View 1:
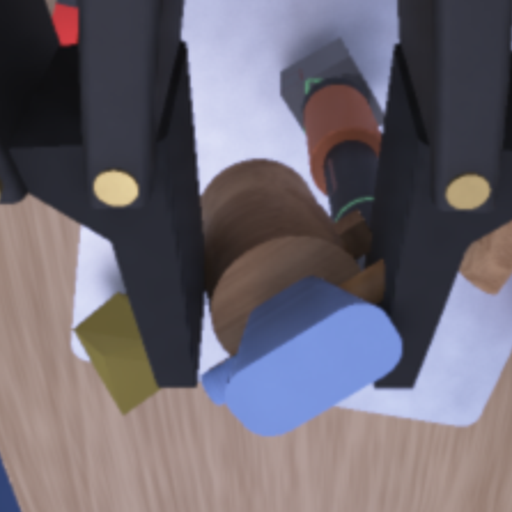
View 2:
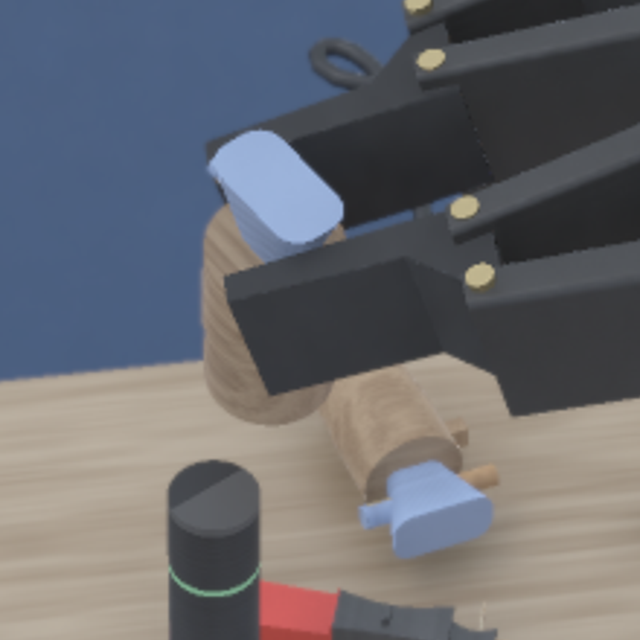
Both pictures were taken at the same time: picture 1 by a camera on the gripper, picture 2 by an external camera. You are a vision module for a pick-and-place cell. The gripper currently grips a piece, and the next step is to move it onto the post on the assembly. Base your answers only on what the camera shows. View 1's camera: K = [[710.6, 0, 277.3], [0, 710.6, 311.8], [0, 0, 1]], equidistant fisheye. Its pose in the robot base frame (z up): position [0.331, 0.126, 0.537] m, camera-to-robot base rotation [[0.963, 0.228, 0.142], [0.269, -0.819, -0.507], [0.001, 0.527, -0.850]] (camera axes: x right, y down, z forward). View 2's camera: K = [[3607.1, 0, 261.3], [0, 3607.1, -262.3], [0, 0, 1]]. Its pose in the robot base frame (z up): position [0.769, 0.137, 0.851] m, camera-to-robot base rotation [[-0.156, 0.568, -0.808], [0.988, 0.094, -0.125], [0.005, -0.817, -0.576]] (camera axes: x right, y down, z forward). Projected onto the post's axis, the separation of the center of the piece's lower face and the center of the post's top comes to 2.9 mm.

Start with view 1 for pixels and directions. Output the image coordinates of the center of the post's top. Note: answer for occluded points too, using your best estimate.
(377, 263)

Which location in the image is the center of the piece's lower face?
(256, 214)

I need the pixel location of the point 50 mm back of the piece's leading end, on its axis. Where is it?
(314, 373)

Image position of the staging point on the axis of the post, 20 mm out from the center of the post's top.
(391, 317)

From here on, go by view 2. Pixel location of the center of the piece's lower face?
(269, 371)

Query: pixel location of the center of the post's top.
(213, 494)

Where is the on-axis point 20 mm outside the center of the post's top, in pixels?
(213, 407)

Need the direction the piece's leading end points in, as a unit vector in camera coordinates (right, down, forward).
[-0.03, 0.71, 0.71]

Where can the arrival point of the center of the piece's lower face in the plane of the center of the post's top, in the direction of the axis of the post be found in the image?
(269, 383)

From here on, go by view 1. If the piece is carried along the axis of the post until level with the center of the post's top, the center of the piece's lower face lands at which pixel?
(256, 208)

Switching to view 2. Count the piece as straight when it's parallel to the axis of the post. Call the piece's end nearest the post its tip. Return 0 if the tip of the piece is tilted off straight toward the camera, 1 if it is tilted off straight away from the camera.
1

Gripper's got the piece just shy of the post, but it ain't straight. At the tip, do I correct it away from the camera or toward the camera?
Toward

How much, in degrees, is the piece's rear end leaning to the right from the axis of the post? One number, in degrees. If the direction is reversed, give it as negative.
1

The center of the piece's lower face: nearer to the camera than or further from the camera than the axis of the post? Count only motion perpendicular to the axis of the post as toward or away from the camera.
further

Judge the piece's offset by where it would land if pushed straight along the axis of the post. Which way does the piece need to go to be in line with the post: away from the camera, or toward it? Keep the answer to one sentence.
It needs to go toward the camera.

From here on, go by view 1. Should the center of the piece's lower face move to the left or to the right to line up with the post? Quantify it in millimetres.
right, 22.0 mm

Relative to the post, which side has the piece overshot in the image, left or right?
Left
